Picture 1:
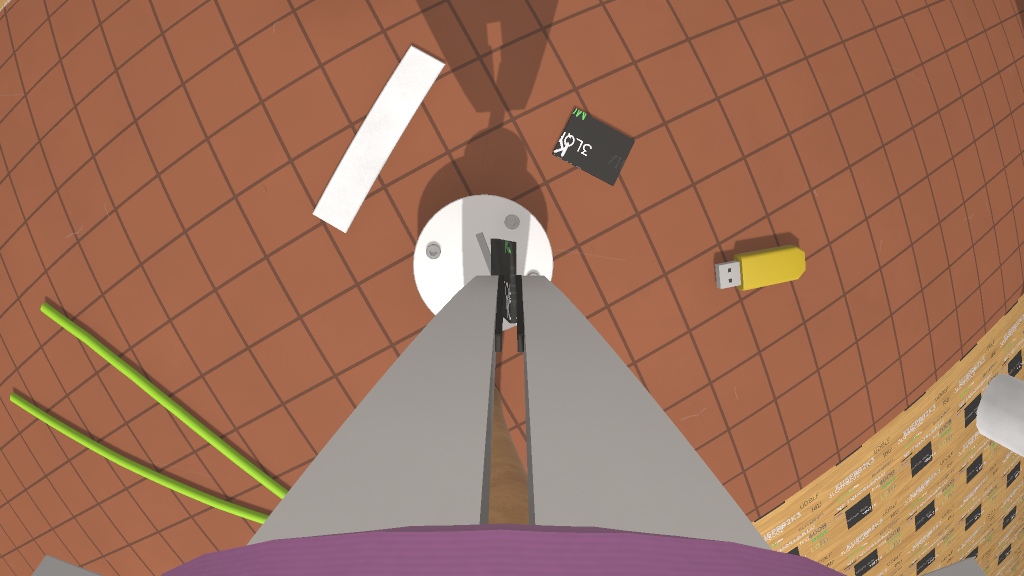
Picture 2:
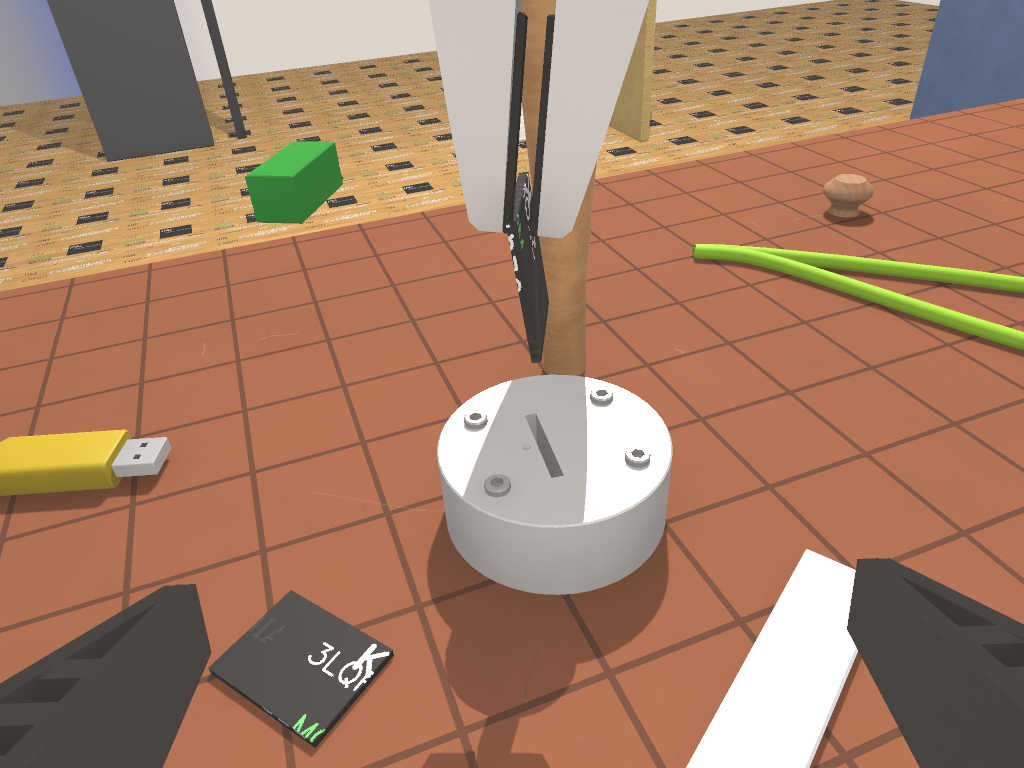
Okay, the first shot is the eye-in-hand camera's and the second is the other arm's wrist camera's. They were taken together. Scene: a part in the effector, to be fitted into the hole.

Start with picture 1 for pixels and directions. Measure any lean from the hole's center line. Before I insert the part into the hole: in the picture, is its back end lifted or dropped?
Lifted
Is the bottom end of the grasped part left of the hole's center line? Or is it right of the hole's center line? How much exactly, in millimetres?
left, 0.3 mm
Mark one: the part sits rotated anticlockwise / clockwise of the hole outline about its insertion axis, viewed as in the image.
clockwise
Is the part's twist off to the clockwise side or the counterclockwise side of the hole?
clockwise
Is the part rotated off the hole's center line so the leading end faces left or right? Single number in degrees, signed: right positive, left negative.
-6
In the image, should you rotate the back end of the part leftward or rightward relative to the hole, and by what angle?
Leftward, 6°
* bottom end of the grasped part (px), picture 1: (493, 272)
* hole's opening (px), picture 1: (489, 261)
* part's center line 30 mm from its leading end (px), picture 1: (511, 282)
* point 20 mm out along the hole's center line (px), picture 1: (492, 267)
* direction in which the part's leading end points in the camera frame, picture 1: [-0.21, -0.12, 0.97]
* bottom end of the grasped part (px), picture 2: (541, 331)
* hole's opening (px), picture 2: (543, 443)
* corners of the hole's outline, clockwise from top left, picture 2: (524, 415), (536, 413), (563, 475), (551, 478)
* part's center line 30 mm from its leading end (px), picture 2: (519, 204)
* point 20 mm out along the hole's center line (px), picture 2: (541, 377)
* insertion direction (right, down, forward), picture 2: [0.05, 0.82, 0.58]
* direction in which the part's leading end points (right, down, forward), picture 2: [0.17, 0.79, 0.59]
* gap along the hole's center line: 32.5 mm
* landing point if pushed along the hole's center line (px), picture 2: (544, 443)
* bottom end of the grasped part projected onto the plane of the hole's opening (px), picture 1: (488, 261)
